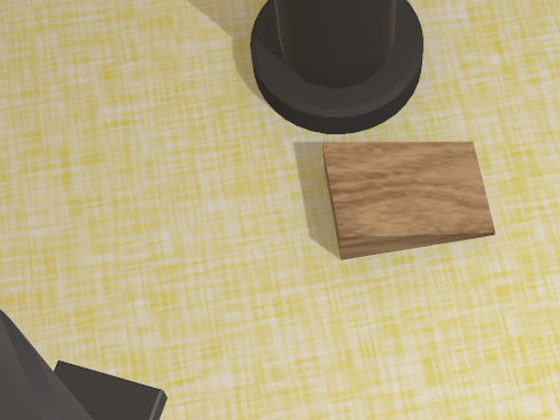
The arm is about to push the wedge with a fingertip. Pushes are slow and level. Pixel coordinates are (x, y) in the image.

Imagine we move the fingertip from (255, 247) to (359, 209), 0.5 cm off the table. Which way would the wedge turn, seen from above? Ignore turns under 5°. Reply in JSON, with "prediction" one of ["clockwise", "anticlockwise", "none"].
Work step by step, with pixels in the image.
In the image, it goes mostly right.
The center of mass is at (388, 196).
The push's line passes through the center of mass.
Pushing right, through the center of mass, slides it with almost no turn.
Answer: {"prediction": "none"}
